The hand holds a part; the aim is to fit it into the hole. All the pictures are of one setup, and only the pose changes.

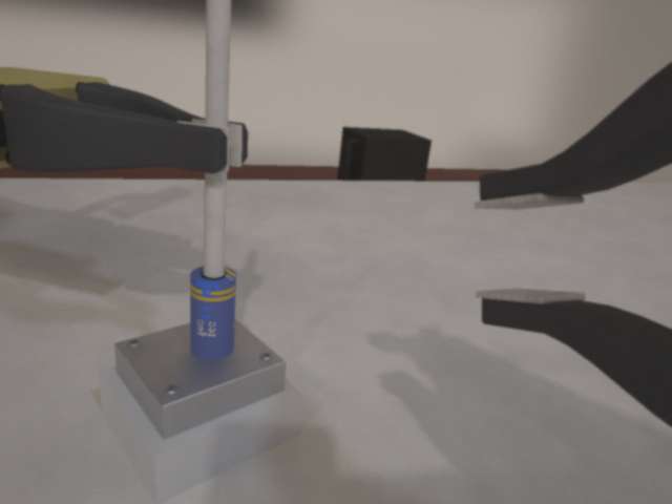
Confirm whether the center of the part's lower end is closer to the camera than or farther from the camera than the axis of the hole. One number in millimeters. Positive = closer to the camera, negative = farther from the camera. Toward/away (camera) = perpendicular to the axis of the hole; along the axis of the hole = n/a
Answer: -0.4
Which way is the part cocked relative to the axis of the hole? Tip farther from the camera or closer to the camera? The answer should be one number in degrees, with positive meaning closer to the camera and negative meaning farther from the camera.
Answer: 0
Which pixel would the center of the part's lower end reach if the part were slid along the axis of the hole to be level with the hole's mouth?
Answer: (214, 273)
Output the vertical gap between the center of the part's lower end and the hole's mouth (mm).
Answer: 0.2 mm

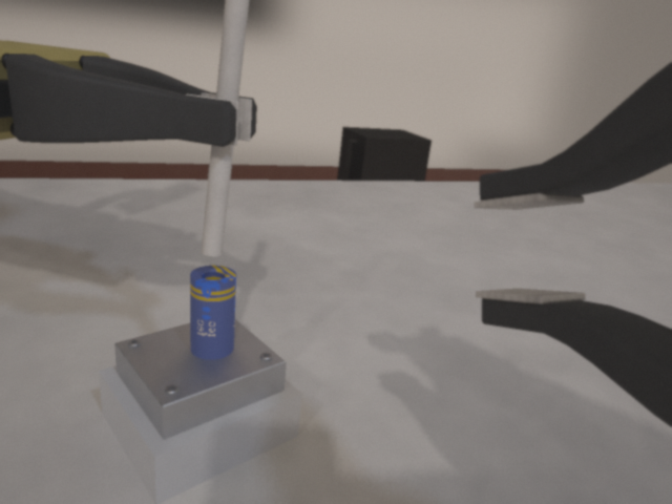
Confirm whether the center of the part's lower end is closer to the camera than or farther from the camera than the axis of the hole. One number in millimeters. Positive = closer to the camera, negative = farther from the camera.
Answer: +1.5
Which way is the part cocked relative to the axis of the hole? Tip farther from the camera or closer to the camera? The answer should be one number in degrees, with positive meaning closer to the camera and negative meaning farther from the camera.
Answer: +7
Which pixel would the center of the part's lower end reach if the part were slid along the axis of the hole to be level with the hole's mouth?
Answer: (211, 276)
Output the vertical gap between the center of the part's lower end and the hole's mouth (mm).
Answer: 8.7 mm

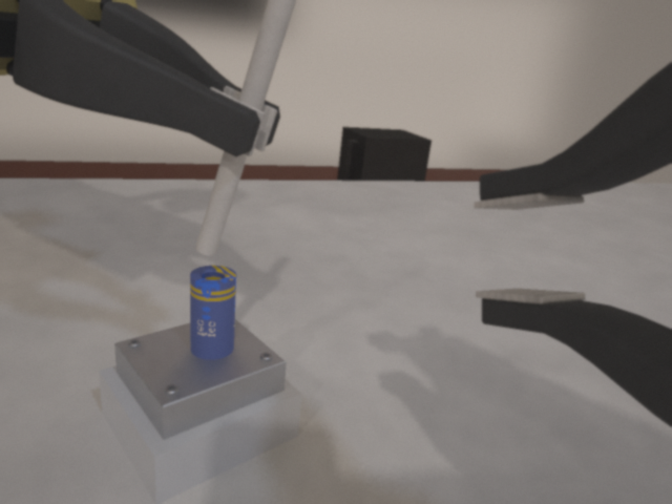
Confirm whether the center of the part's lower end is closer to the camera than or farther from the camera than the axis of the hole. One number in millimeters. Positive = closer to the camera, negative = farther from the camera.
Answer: +4.3
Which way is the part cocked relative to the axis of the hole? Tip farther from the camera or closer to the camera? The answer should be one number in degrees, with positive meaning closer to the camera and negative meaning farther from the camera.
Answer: -9
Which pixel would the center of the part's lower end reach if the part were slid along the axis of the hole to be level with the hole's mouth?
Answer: (205, 279)
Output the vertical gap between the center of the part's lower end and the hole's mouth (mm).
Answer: 11.3 mm

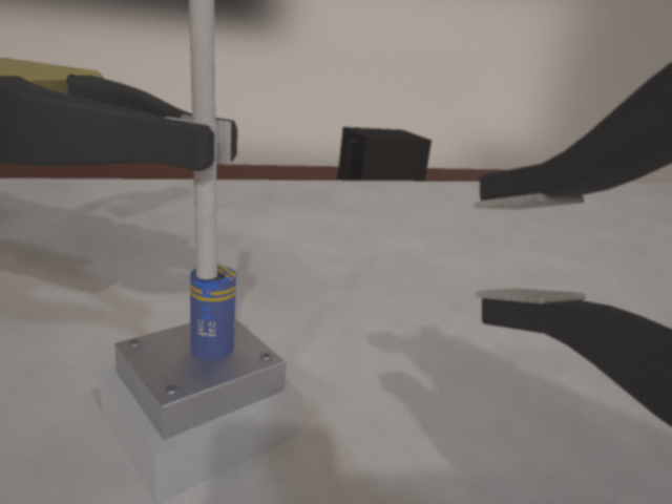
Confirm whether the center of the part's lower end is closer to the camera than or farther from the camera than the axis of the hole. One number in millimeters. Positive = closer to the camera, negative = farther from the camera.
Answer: +2.7
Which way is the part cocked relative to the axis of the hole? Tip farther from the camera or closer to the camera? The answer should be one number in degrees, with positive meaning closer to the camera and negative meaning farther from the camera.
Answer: +1
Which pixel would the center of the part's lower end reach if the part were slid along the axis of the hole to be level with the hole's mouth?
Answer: (207, 277)
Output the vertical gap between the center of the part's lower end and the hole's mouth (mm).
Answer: 0.9 mm

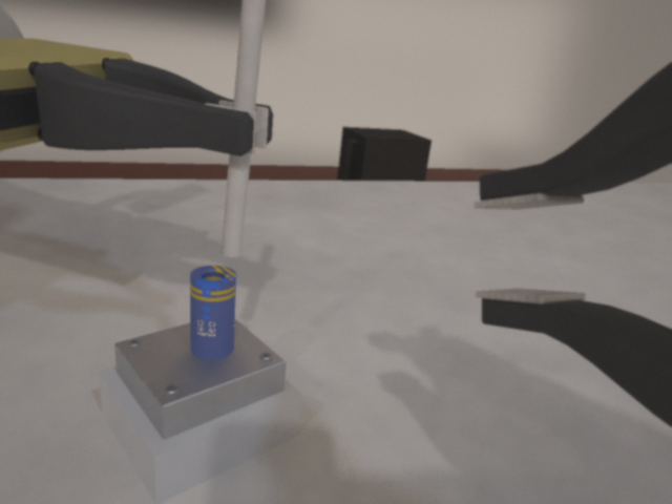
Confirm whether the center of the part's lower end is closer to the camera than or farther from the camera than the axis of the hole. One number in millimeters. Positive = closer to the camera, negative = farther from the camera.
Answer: -6.2
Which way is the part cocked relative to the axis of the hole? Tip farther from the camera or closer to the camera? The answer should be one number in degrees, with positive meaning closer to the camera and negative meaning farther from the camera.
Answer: +1
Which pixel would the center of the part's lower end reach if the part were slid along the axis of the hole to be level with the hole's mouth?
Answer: (230, 267)
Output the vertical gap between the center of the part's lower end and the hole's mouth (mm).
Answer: 5.6 mm

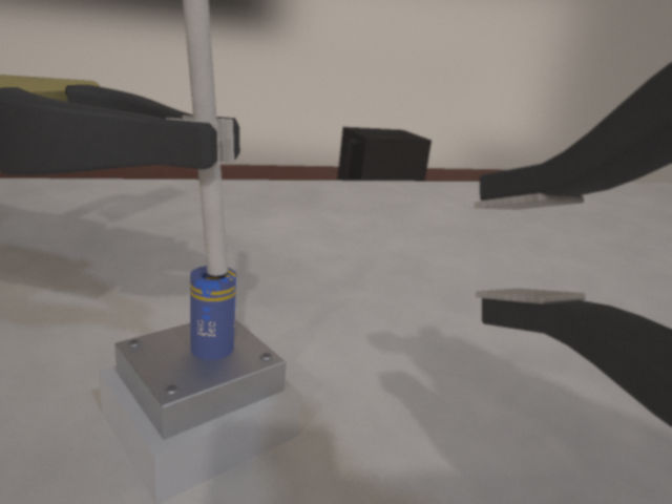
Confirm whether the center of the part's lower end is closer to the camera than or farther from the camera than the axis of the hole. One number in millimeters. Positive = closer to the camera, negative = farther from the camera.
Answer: +0.8
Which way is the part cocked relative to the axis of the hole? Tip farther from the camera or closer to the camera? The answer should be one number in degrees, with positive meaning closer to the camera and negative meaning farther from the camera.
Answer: -1
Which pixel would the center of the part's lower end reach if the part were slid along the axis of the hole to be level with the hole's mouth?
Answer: (217, 275)
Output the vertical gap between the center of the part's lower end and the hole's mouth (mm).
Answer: 1.7 mm

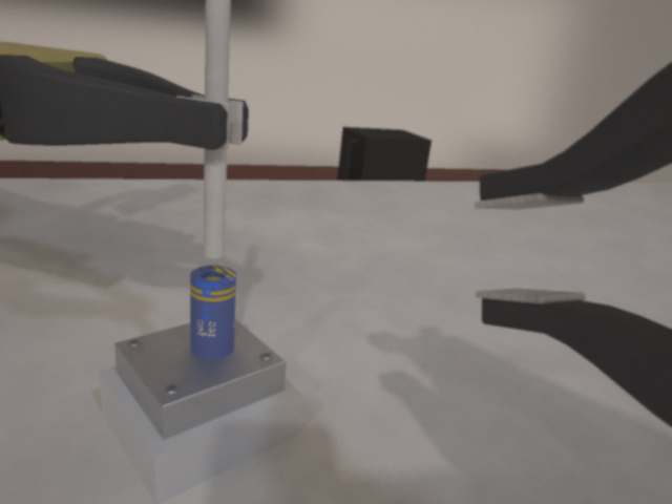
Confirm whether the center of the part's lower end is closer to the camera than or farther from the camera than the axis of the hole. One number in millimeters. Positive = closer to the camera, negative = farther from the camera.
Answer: 0.0
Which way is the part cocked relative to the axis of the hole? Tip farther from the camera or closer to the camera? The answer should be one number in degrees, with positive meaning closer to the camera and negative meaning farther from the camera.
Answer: 0
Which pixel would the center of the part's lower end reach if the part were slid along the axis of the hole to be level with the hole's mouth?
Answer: (213, 274)
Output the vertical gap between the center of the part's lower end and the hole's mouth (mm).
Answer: 7.6 mm

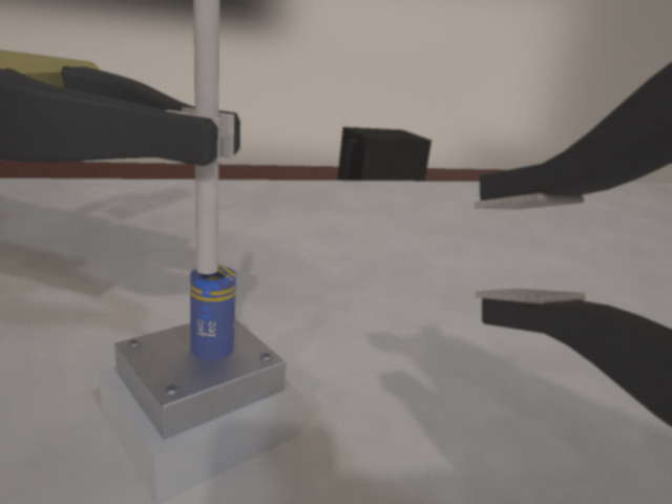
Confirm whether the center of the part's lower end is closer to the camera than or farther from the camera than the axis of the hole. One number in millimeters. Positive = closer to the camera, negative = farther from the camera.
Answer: +4.5
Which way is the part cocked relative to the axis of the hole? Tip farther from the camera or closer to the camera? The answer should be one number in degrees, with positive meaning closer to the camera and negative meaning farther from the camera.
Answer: -1
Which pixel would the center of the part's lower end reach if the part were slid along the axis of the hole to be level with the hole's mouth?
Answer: (207, 279)
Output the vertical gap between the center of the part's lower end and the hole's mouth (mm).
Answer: 3.9 mm
